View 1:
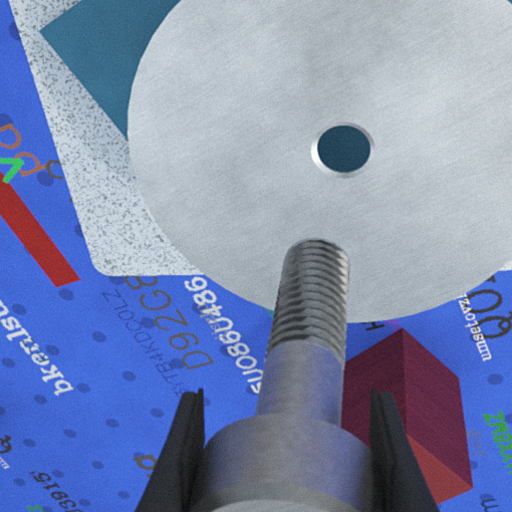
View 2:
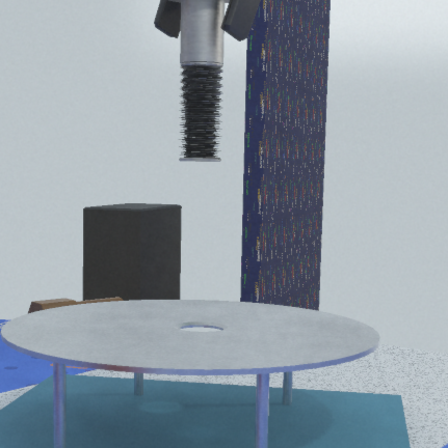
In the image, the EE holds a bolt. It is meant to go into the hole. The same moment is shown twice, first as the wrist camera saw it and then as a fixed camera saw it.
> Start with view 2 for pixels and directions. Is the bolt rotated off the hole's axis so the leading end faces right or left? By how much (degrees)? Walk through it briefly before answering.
Leading end at (199, 161)
50 mm back along its center line: (202, 47)
If it were straight, that would be at (202, 47)
The difference has a component of 0.0 px left
At about 2.26 px/mm, that's 0.0 / 2.26 = 0.0 mm
Its rear end leans asin(0.0 / 50) = 0° that way
Answer: 0°

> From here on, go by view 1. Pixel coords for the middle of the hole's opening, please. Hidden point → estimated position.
(343, 150)

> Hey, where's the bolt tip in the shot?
(316, 263)

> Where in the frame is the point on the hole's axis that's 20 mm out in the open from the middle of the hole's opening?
(341, 177)

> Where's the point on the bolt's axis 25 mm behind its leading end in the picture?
(309, 320)

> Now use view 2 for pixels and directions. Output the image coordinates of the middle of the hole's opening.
(200, 326)

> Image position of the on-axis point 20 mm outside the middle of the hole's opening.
(201, 283)

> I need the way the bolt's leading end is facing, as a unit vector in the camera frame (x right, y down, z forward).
[-0.02, 0.99, 0.13]

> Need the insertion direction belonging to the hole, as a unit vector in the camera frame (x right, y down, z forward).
[-0.02, 0.99, 0.13]

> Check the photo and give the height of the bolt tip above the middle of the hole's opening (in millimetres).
74.8

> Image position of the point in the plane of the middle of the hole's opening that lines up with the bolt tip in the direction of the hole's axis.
(196, 324)

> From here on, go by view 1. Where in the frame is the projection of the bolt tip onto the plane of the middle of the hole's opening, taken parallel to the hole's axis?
(331, 144)
